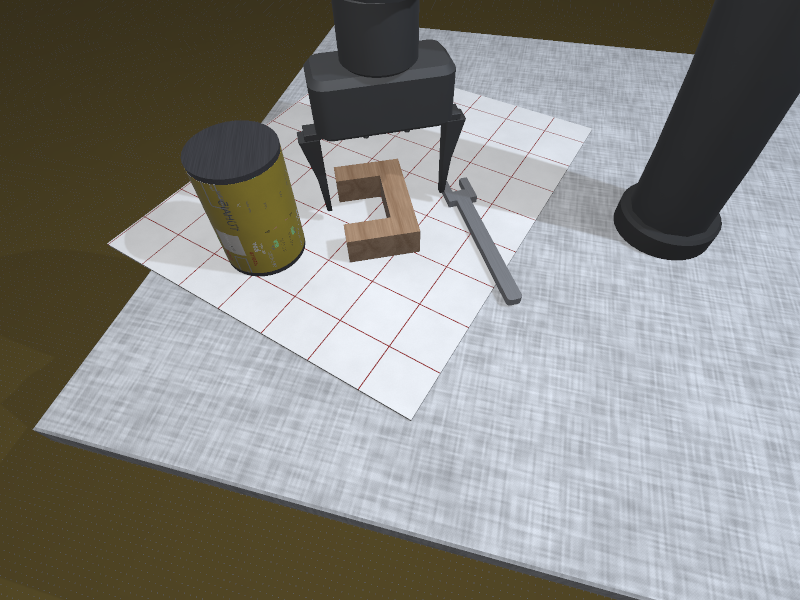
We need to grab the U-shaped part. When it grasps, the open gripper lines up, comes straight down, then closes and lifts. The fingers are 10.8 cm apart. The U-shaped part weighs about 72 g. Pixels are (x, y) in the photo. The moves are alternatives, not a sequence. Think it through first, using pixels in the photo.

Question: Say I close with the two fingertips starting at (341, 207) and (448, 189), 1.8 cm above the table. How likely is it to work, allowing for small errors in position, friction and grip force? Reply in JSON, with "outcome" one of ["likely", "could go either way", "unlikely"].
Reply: Way in: clear.
The fingers overlap it by 0.9 cm from their tips.
Width at the pads: 2.2 cm
Once gripped, the pads press on it head-on.
Weight: about 72 g
Center of mass: (382, 206), 1.5 cm horizontally from the middle of where it's gripped
The pads can hold that.
Answer: {"outcome": "likely"}

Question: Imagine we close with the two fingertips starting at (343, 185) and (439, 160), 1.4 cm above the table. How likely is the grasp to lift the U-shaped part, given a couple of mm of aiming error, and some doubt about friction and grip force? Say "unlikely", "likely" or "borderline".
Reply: Way in: a finger hits the U-shaped part at (340, 173).
Answer: unlikely
